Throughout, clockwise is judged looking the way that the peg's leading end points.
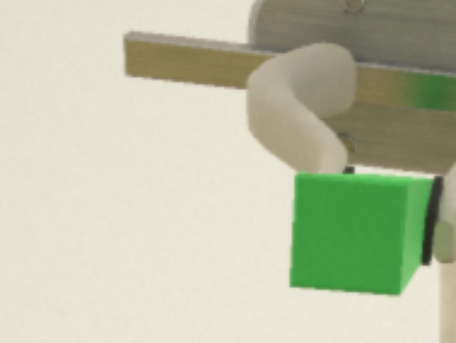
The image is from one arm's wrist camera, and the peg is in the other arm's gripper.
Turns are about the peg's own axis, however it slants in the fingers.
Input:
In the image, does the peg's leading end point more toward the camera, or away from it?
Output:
toward
